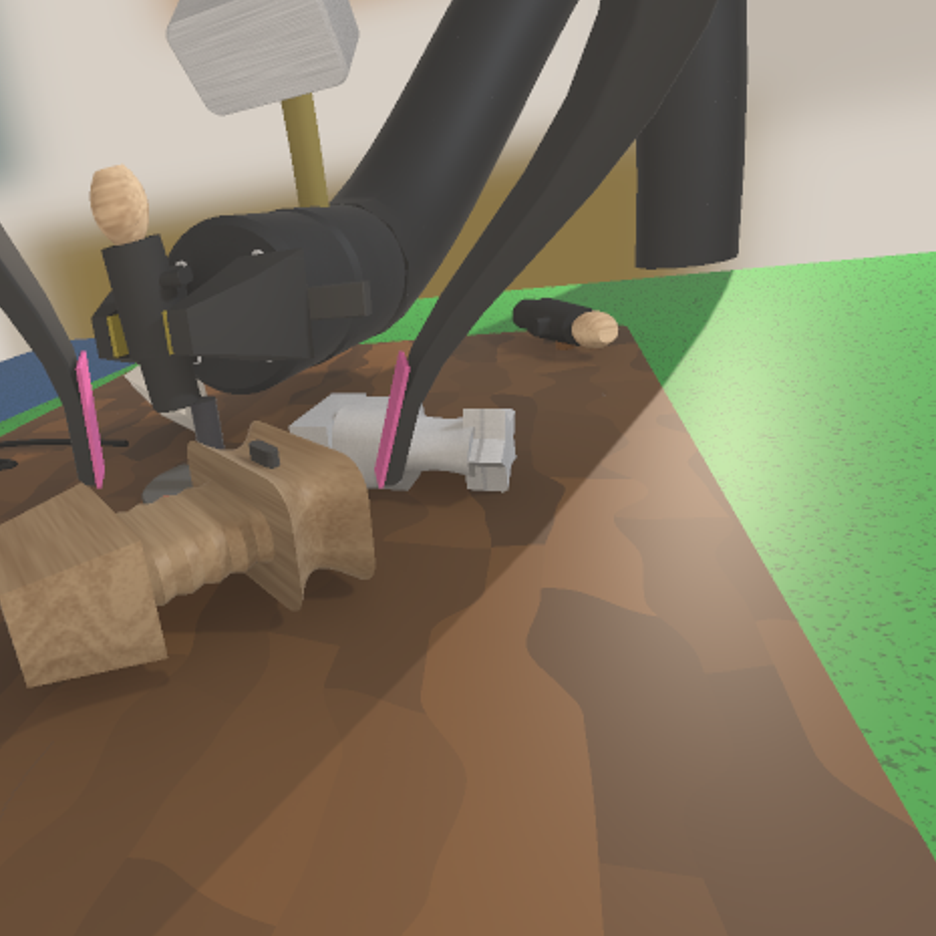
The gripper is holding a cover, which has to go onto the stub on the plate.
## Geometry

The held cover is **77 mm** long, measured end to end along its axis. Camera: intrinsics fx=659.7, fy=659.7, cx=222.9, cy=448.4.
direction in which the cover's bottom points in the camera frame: [0.25, 0.90, 0.35]
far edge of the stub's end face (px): (201, 396)
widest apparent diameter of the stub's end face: 26 px
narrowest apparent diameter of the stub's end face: 7 px
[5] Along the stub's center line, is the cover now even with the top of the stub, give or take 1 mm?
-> yes
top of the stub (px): (202, 399)
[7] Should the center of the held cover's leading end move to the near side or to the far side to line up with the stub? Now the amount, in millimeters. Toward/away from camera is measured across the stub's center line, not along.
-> Can't tell exactly from this view: somewhere between 7.0 mm to the near side and 5.0 mm to the far side. A closer look or another angle would help.
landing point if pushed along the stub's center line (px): (177, 405)
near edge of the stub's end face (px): (203, 402)
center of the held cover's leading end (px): (177, 403)
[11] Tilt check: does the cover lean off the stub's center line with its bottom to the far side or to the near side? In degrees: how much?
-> 2° to the far side
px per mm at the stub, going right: 2.9
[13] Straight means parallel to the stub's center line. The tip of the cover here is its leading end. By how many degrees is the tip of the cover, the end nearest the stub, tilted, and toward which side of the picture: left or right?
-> 5° to the right
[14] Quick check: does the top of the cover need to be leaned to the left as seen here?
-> No.
